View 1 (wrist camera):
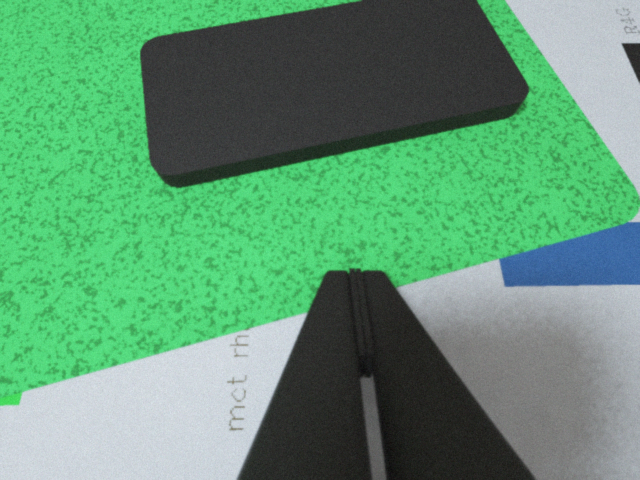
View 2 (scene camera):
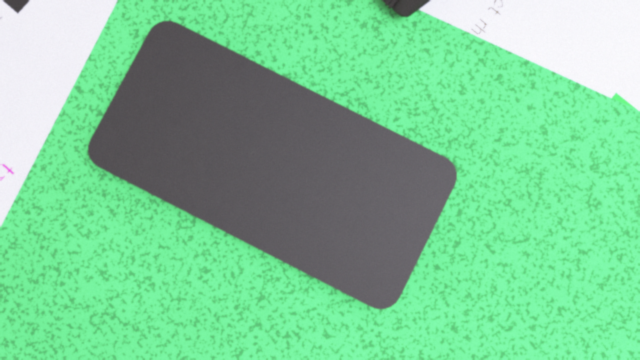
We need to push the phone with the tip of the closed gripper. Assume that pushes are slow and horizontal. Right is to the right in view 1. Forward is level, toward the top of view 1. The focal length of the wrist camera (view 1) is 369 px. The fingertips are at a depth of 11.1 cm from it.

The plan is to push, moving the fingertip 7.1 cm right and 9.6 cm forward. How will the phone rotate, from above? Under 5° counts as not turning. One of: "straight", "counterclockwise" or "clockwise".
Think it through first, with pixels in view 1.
The push goes from (354, 279) to (523, 46).
In view 1, it goes mostly up.
The center of mass is at (329, 76).
The push's line passes right of the center of mass.
Pushing up, right of the center of mass, turns it counterclockwise.
Answer: counterclockwise
